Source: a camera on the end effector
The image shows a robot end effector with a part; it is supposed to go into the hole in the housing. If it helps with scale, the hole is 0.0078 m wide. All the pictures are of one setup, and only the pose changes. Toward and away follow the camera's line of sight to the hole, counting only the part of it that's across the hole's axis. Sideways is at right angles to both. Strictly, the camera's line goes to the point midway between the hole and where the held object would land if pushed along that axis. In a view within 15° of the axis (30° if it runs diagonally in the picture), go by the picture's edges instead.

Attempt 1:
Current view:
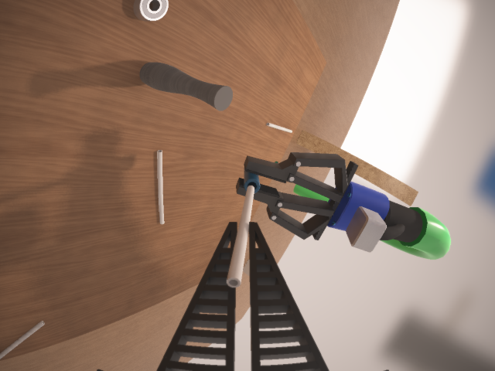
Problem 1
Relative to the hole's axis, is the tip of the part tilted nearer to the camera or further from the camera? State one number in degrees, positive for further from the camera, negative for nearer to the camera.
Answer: +3
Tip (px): (250, 188)
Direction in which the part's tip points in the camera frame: [0.08, -0.34, 0.94]
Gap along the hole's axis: 1.4 mm

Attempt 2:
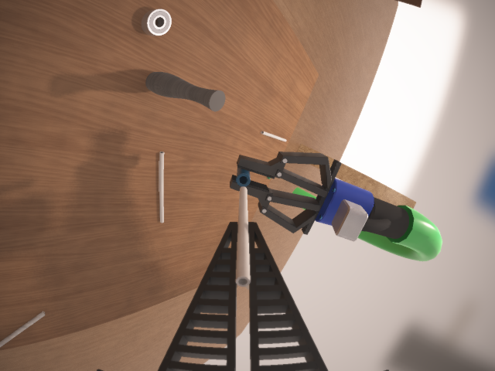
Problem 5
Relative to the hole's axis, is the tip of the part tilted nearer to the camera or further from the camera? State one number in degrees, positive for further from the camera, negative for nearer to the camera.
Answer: 0
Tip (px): (243, 189)
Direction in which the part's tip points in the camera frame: [-0.01, -0.33, 0.94]
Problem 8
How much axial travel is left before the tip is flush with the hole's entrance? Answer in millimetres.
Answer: Can't tell exactly at this size: about 14 to 37 mm. A closer look would help.

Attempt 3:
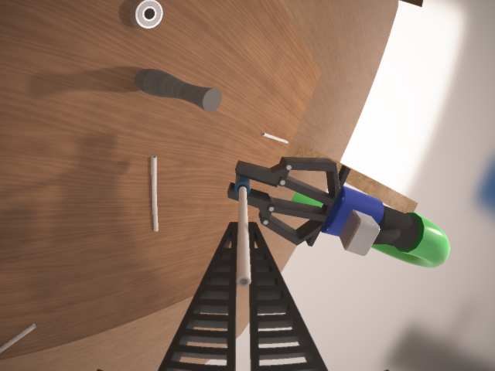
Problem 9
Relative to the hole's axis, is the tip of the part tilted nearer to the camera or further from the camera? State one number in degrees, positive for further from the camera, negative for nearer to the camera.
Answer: 0
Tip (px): (242, 189)
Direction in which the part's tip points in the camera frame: [-0.02, -0.33, 0.94]
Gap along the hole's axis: 0.8 mm

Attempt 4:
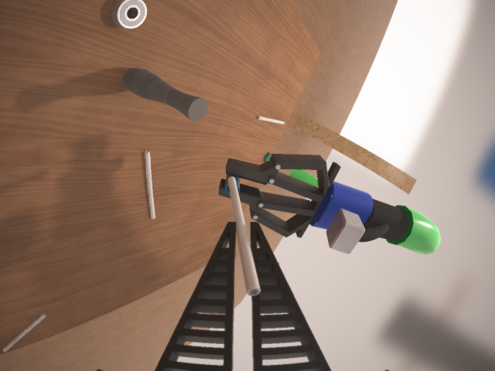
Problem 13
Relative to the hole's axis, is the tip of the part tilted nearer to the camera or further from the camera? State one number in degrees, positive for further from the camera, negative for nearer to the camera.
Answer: 0
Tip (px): (231, 179)
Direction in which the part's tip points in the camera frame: [-0.14, -0.47, 0.87]
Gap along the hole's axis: 6.7 mm

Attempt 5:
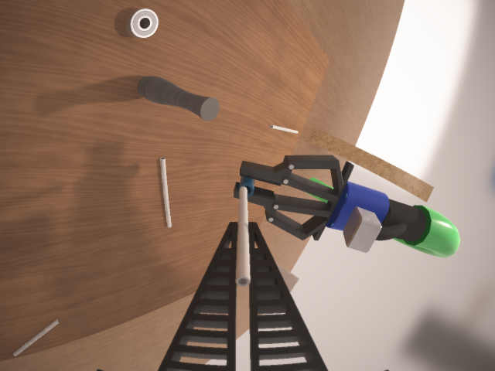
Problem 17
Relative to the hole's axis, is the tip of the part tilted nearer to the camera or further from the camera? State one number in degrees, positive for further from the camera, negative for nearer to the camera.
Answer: +4
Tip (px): (243, 189)
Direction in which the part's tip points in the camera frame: [-0.01, -0.33, 0.94]
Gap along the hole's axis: 7.9 mm

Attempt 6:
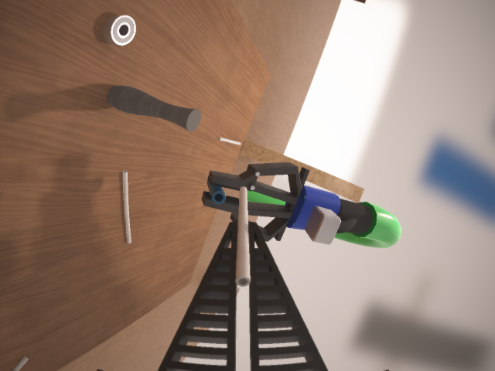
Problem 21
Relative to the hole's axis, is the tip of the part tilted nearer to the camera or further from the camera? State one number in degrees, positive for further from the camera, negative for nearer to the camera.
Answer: +7
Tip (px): (243, 189)
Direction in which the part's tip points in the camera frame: [-0.01, -0.33, 0.94]
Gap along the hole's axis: 21.1 mm

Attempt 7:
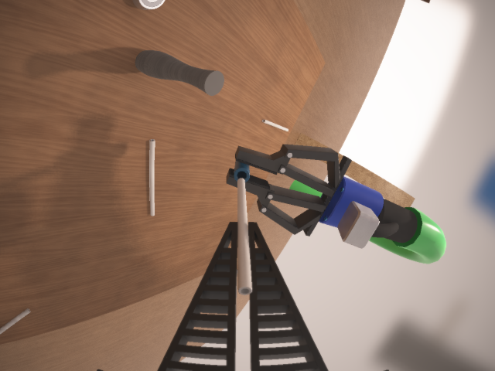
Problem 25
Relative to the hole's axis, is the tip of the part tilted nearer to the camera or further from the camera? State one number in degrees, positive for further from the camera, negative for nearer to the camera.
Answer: -4
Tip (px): (241, 181)
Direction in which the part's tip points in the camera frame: [-0.04, -0.44, 0.90]
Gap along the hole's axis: 1.6 mm

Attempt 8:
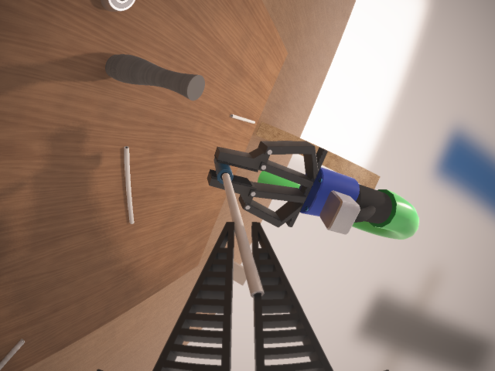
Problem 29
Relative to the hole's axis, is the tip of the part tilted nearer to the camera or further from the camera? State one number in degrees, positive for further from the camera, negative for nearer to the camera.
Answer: -7
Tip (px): (225, 176)
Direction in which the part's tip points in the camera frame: [-0.20, -0.51, 0.84]
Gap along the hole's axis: 3.2 mm
